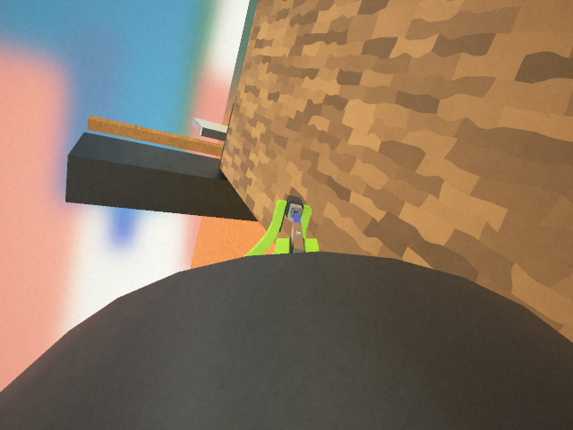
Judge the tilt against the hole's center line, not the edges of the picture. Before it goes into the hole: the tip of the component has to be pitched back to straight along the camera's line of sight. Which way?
Toward the lens

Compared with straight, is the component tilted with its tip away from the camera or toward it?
It's tilted with its tip away from the camera.

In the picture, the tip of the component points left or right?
right

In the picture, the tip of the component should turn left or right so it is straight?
left

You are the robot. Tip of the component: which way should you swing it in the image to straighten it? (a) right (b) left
b
